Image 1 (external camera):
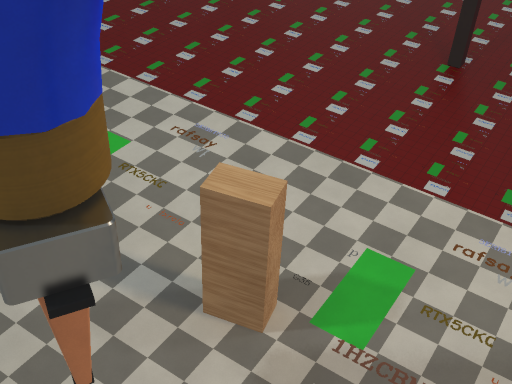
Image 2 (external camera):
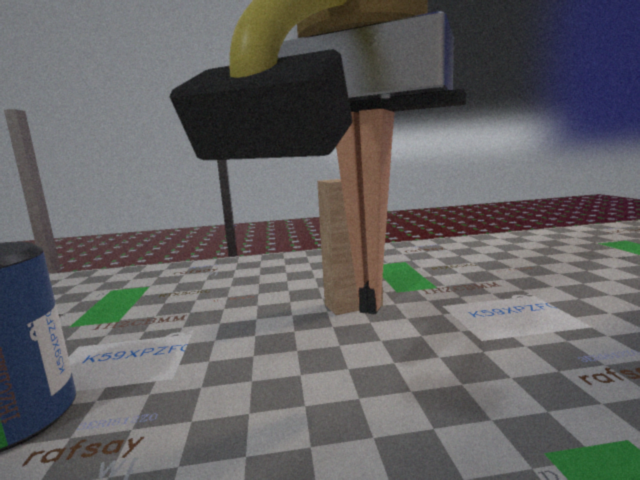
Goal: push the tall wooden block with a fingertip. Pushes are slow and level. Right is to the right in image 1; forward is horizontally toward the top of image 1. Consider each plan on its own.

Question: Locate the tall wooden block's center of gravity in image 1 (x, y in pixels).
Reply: (241, 251)

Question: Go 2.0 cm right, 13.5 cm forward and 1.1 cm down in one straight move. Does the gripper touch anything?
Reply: No

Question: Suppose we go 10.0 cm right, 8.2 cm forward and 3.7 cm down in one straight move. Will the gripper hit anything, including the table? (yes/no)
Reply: yes

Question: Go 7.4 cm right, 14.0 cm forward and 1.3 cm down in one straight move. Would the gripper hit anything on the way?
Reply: Yes.

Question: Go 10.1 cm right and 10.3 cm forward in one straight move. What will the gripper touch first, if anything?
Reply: The tall wooden block
